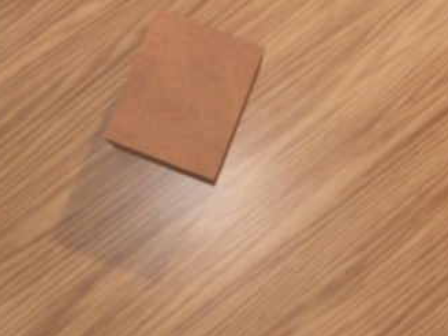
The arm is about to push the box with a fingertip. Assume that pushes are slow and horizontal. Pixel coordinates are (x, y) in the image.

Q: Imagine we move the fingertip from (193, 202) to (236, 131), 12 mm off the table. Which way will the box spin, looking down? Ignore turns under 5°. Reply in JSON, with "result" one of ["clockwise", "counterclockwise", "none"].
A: {"result": "counterclockwise"}
